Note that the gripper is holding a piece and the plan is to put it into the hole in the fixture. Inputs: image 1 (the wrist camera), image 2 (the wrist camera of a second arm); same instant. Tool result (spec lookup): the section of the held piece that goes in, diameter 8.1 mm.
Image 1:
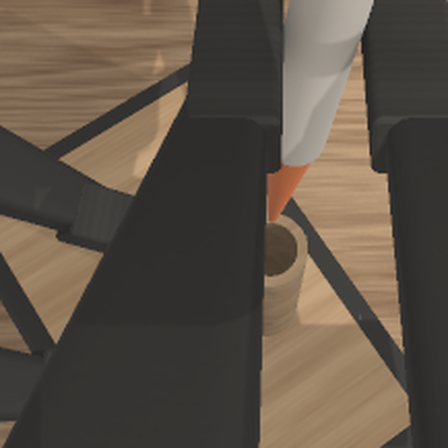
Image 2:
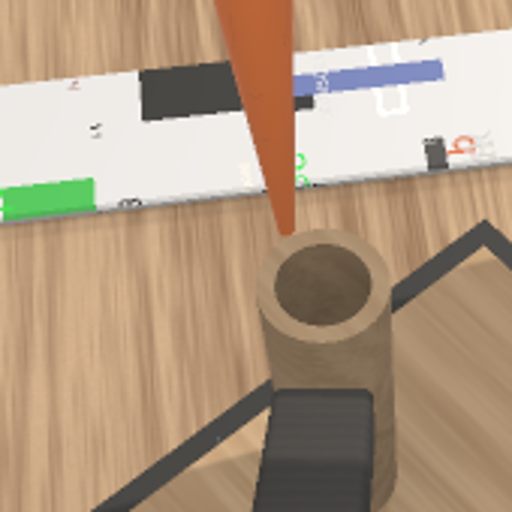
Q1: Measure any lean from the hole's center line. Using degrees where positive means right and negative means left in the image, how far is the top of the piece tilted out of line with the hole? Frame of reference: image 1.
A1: 2.7°

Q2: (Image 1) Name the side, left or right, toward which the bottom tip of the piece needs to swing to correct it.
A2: right

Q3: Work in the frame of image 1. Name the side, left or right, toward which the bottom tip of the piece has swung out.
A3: left

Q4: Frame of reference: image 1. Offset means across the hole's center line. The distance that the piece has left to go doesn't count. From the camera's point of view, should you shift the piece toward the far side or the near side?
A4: The near side

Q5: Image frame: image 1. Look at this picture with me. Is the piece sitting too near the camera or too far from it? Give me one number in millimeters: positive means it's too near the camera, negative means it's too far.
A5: -2.9 mm
